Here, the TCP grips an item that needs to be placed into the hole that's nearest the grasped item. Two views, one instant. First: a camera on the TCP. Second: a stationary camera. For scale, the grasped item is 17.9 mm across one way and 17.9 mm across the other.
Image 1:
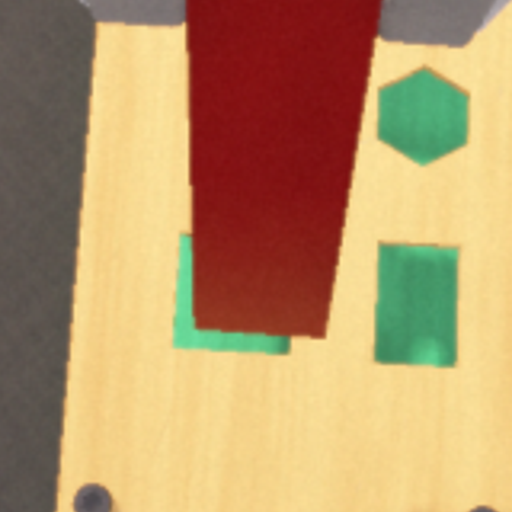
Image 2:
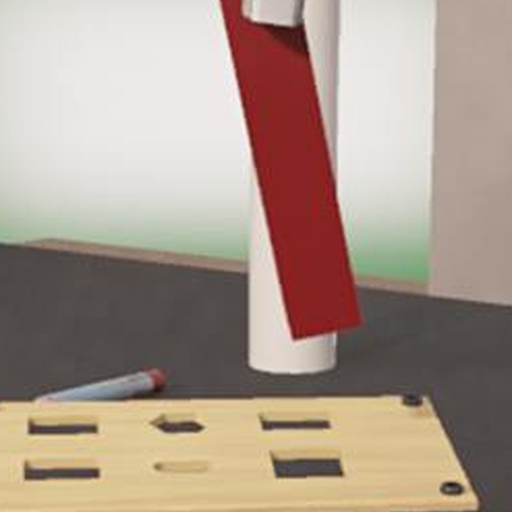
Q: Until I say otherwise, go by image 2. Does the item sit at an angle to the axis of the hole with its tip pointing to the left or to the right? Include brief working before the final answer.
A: Tip at [323, 323]
50 mm back along its center line: [284, 128]
If it were straight, that would be at [329, 124]
The difference has a component of 45.1 px to the left
At about 4.2 px/mm, that's 45.1 / 4.2 = 10.7 mm
Its tail end leans asin(10.7 / 50) = 12° that way, so its tip points to the right
Final answer: right
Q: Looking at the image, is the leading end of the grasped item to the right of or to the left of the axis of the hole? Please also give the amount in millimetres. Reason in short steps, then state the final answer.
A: Tip at [323, 323], hole at [308, 463]
Gap along the axis ≈ 36.2 mm
Pushed straight in, it lands at [319, 456]
Its miss has a component of 11.3 px to the right
Scale that way ≈ 3.89 px/mm
Offset = 11.3 / 3.89 = 2.9 mm
Final answer: right, 2.9 mm
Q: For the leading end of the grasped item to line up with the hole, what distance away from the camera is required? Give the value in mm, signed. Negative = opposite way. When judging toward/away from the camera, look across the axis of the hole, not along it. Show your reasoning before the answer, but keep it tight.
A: Tip at [323, 323], hole at [308, 463]
Gap along the axis ≈ 36.2 mm
Pushed straight in, it lands at [319, 456]
Its miss has a component of 7.4 px further from the camera
Scale that way ≈ 1.54 px/mm
Offset = 7.4 / 1.54 = 4.8 mm
Final answer: -4.8
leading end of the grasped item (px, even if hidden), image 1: [263, 274]
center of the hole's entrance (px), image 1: [234, 293]
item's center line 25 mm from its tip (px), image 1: [269, 195]
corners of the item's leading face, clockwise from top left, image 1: [206, 214], [328, 223], [322, 337], [196, 328]
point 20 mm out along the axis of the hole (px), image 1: [233, 269]
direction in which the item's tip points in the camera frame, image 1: [-0.02, 0.46, 0.89]
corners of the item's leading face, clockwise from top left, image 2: [287, 319], [352, 305], [361, 327], [293, 341]
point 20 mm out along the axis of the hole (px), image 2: [310, 390]
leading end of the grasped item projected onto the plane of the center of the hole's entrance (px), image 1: [260, 317]
